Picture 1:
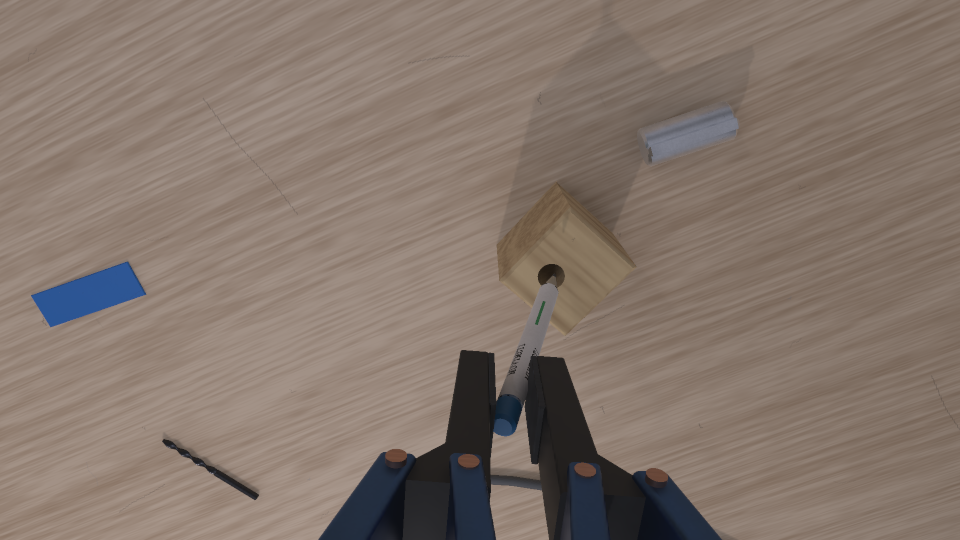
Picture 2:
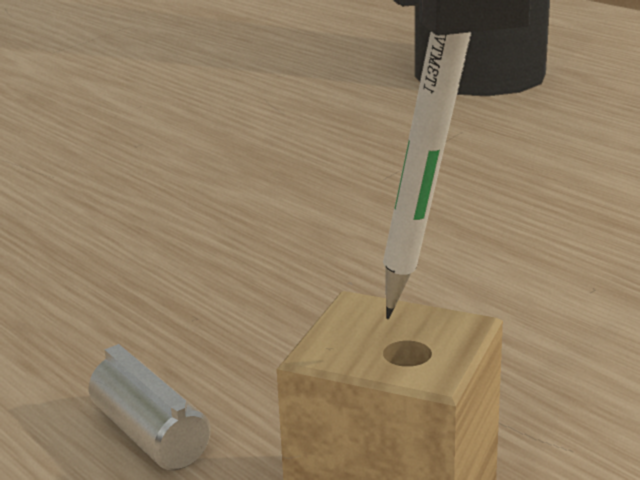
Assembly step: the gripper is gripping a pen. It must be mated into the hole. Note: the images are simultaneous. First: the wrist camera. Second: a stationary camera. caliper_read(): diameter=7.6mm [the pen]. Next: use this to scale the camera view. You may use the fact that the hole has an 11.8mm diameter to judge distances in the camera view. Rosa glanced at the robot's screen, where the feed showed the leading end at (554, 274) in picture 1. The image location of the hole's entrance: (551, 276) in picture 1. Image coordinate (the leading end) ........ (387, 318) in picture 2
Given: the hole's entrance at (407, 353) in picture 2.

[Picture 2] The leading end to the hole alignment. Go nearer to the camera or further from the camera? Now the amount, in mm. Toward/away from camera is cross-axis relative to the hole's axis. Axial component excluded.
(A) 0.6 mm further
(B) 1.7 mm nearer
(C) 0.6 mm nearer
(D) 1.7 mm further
D
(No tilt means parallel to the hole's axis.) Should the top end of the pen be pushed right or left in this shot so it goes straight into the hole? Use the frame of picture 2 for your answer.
Left.
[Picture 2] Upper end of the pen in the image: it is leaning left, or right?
right
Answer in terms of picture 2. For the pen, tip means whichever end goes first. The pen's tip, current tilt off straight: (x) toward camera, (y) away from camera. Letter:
y
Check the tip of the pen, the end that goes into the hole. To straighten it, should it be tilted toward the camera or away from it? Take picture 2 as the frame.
Toward the camera
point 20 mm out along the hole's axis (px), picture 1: (556, 293)
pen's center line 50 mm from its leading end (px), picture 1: (534, 334)
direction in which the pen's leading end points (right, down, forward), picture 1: [0.25, -0.40, 0.88]
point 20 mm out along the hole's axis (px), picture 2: (407, 279)
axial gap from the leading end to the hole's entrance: 10.7 mm
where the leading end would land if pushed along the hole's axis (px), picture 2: (388, 357)
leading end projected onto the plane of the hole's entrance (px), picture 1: (551, 266)
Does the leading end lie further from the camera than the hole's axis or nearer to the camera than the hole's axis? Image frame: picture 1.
nearer
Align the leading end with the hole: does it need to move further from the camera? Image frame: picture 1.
yes
